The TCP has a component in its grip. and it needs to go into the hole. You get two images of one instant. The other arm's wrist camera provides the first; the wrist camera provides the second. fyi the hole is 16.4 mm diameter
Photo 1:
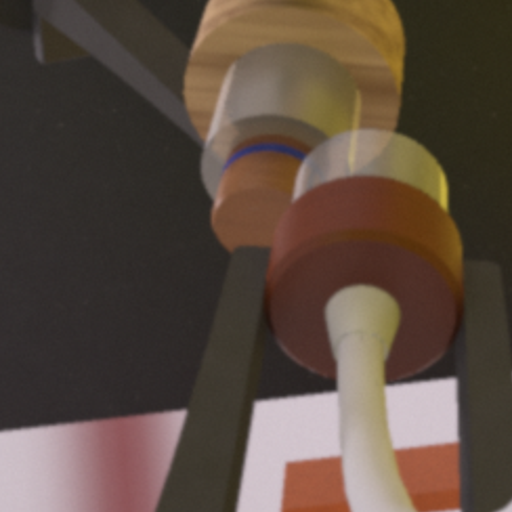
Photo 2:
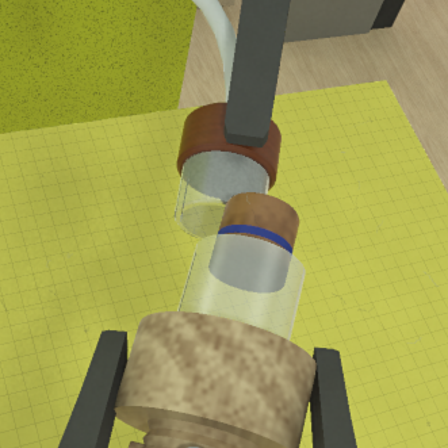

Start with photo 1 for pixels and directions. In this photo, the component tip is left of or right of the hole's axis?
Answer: Left
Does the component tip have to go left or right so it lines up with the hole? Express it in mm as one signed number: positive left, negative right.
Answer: -13
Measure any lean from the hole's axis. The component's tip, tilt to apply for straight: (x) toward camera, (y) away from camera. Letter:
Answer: x
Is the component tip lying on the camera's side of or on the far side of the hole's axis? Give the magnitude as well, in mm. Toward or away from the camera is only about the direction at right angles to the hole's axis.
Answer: Far side, 10 mm
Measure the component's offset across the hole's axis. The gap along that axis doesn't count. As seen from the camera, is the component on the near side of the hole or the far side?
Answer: far
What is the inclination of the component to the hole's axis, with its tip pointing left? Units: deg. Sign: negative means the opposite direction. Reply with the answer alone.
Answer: 1
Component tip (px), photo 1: [265, 227]
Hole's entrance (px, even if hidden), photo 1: [371, 192]
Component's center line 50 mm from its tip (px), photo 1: [306, 27]
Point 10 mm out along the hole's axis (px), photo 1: [373, 150]
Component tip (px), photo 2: [263, 211]
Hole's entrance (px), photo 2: [218, 224]
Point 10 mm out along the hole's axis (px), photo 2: [211, 266]
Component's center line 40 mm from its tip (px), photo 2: [212, 407]
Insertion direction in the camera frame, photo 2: [0.13, -0.92, 0.36]
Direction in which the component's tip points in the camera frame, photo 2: [0.24, -0.91, 0.33]
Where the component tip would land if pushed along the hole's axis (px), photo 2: [265, 197]
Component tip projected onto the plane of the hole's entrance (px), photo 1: [262, 241]
